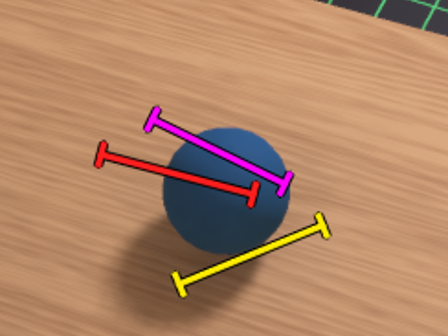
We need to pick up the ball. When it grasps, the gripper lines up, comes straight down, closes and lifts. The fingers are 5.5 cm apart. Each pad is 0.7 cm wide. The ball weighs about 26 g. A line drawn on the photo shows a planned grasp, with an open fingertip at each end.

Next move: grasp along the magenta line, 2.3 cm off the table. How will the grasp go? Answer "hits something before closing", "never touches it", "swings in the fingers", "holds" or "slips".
hits something before closing
